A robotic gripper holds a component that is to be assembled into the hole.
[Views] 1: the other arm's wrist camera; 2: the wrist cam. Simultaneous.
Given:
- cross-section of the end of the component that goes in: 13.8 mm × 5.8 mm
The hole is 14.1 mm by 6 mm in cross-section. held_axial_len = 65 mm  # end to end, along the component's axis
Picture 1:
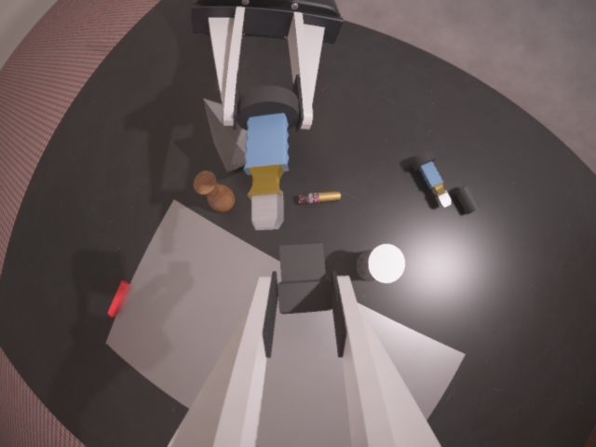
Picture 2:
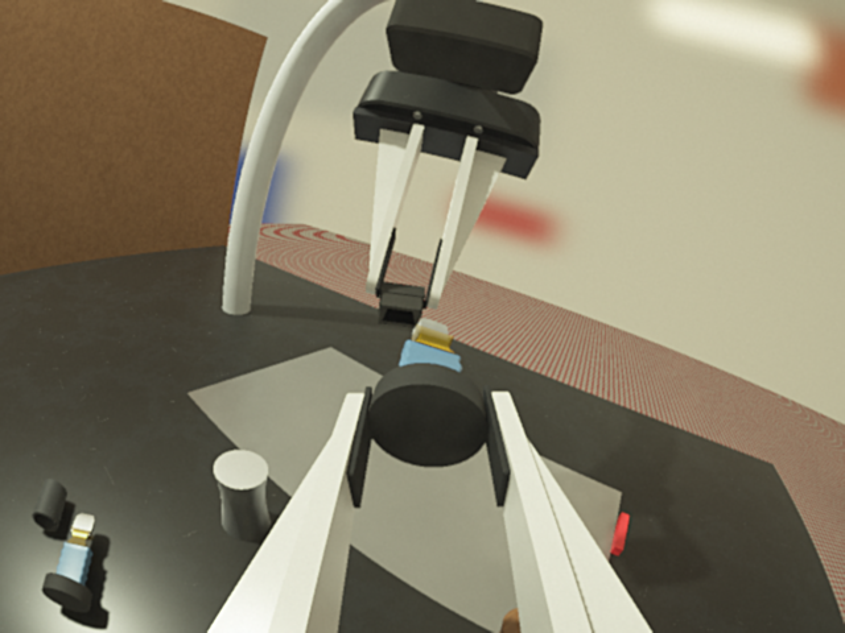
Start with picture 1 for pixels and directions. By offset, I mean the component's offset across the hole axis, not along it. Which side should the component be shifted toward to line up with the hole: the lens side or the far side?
the far side

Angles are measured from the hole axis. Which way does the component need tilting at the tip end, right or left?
Right

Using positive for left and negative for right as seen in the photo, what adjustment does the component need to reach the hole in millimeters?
-13.6 mm

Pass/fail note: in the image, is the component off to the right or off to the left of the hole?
Off to the left
